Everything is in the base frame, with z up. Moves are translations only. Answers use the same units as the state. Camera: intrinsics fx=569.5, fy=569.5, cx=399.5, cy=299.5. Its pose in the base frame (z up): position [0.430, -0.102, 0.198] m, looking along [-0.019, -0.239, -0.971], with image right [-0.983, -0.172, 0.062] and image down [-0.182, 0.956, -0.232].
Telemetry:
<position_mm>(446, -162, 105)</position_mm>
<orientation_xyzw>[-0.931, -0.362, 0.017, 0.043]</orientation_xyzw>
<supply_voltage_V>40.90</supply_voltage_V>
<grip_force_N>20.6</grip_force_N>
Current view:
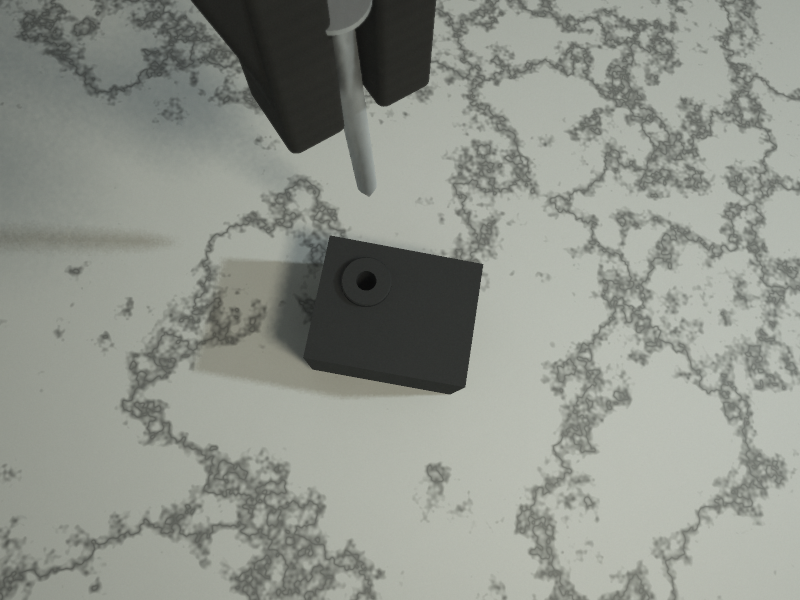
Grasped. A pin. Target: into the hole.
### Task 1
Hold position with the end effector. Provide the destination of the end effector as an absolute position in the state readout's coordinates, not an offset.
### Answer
(446, -162, 105)

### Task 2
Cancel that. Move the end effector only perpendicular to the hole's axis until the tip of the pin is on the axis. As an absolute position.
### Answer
(443, -143, 105)
